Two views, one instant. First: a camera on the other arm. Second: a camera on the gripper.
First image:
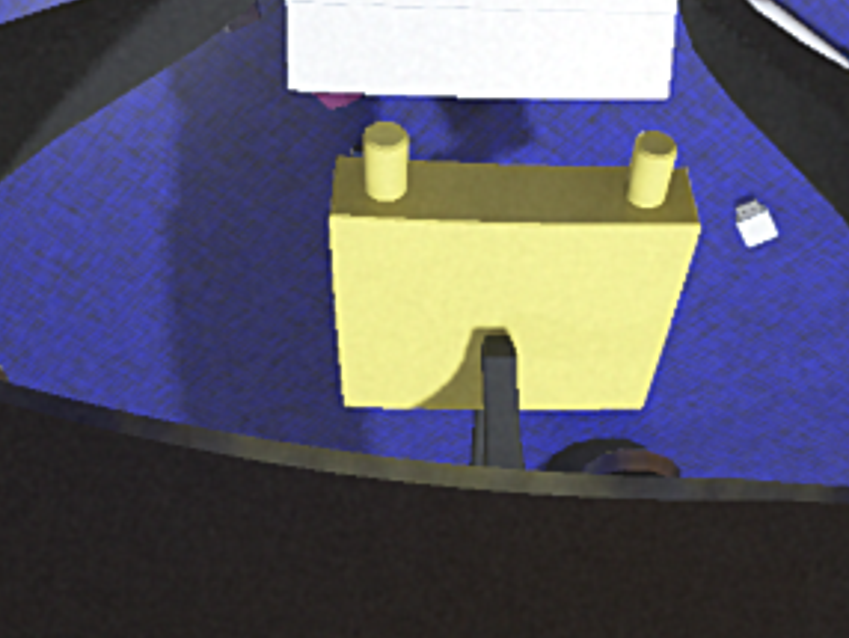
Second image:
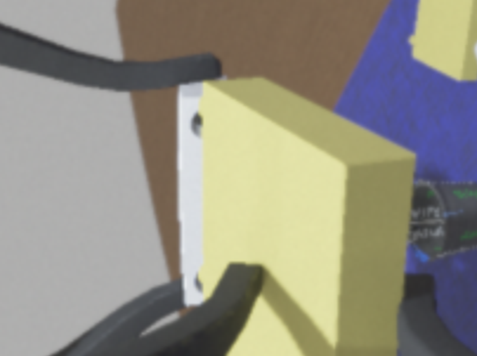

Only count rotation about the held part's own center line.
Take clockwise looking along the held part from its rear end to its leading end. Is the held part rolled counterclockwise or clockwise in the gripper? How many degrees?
clockwise, 2°

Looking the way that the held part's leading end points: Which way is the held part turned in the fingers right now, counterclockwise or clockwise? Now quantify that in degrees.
clockwise, 2°

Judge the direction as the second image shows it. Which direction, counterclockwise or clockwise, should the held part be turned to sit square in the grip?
counterclockwise
